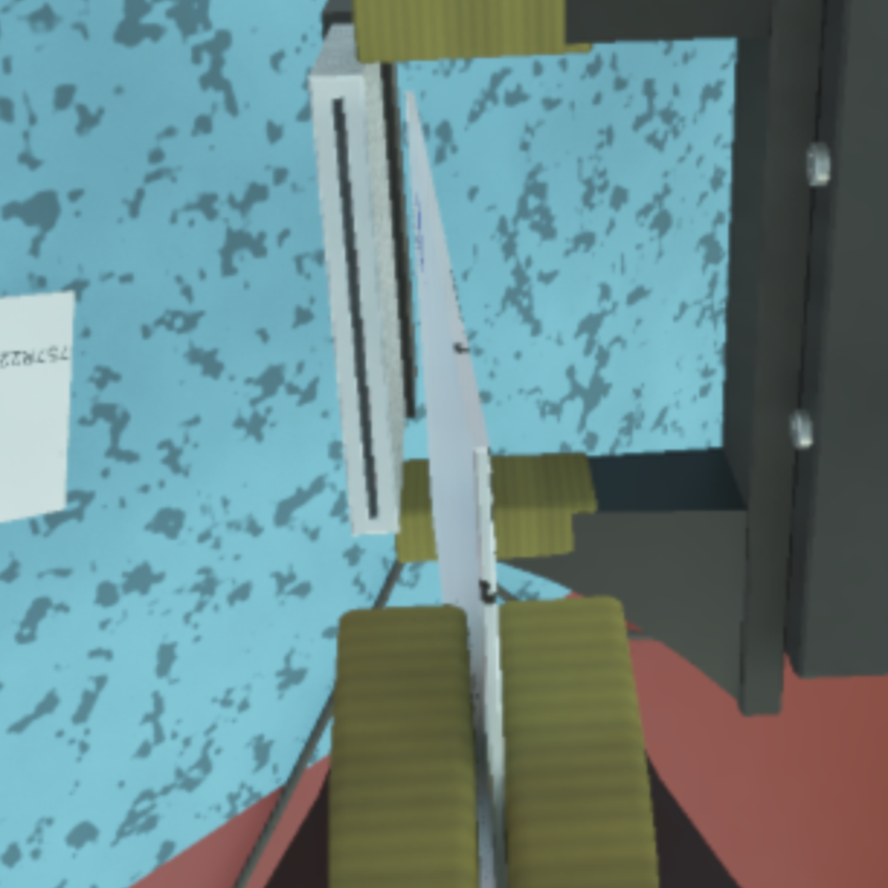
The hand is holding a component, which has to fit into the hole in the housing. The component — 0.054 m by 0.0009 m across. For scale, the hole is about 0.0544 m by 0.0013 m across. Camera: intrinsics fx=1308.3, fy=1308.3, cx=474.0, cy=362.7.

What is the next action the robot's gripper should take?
Tilt the component's back end 4 deg left, pivoting on its tip. Shift the component 7.9 mm left and 2.0 mm to the far side. Then slide it straight in.
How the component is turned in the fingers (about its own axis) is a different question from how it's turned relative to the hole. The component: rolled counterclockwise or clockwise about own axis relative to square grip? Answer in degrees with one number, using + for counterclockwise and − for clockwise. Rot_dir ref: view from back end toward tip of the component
0
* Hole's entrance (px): (356, 323)
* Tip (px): (423, 316)
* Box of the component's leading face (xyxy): [405, 103, 439, 503]
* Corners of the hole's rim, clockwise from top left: (332, 107), (343, 107), (378, 512), (368, 512)
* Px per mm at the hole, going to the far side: 7.7
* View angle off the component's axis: 22 deg
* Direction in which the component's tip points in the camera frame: [-0.09, -0.40, 0.91]
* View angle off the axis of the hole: 22 deg
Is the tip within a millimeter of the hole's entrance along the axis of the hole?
Yes
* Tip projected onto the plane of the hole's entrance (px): (423, 314)
